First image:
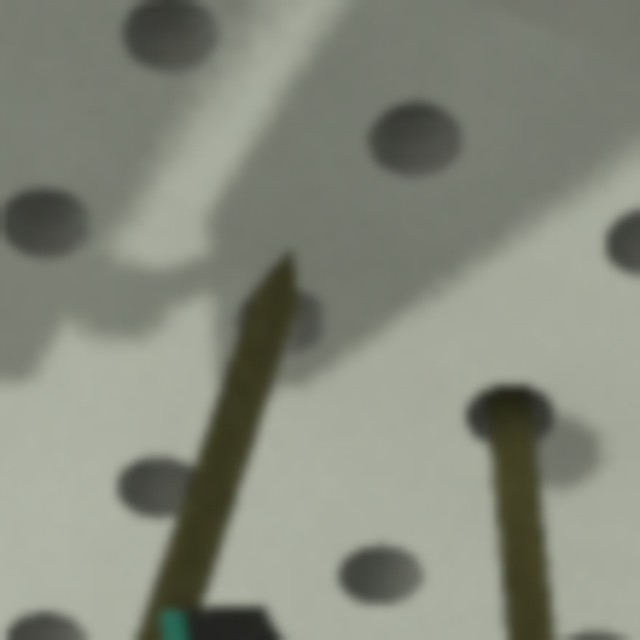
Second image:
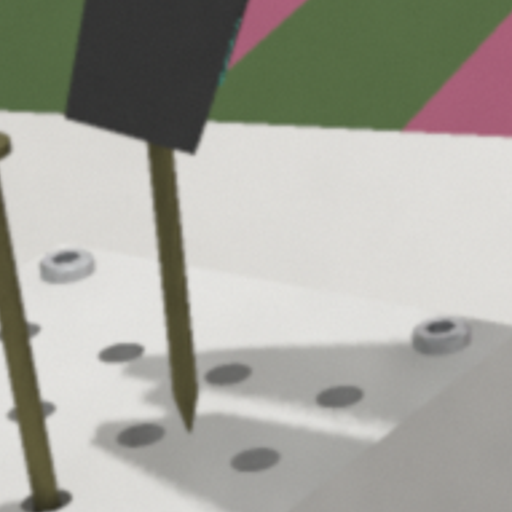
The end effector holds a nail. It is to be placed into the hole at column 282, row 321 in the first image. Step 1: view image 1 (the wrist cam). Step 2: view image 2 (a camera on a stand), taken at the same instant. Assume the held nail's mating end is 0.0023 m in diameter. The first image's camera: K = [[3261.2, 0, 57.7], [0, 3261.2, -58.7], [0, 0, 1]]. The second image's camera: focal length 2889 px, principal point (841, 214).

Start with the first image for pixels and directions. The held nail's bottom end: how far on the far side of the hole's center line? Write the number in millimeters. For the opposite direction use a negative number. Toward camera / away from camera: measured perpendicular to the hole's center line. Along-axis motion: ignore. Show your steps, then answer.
The first image: leading end at (290, 253), hole at (282, 321)
The second image: leading end at (189, 432), hole at (140, 435)
Let g be the gap along the axis, d the offset away from the first image's camera, and s the offset to the right in the first image
s ≈ 0.4 mm
In the first image it looks -3.2 mm out along the axis: 0.67 g + 0.74 d = -3.2
In the second image it looks 4.2 mm across the axis (right is positive): -0.97 d - 0.24 s = 4.2
Solving: g = 0.1 mm, d = -4.4 mm
Final answer: -4.4
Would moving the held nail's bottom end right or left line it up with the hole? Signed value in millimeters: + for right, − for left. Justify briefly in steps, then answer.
Leading end at (290, 253), hole at (282, 321)
Gap along the axis ≈ 0.2 mm
Pushed straight in, it lands at (290, 250)
Its miss has a component of 9.4 px right
Scale that way ≈ 21.19 px/mm
Offset = 9.4 / 21.19 = 0.4 mm
Final answer: -0.4
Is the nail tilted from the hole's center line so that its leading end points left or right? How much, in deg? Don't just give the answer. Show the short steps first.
Leading end at (290, 253)
20 mm back along its center line: (191, 555)
If it were straight, that would be at (295, 566)
The difference has a component of 103.5 px left
At about 23.87 px/mm, that's 103.5 / 23.87 = 4.3 mm
Its rear end leans asin(4.3 / 20) = 12° that way, so its leading end points right
Final answer: 12° right
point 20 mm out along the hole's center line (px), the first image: (285, 636)
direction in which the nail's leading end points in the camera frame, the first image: [0.26, -0.56, 0.79]
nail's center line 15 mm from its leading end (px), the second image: (172, 268)
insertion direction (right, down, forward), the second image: [0.05, 0.91, 0.41]
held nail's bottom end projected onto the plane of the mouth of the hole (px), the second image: (189, 434)
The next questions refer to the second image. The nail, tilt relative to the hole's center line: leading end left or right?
left
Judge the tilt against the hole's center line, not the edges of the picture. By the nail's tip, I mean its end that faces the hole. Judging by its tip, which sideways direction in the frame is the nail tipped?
Left
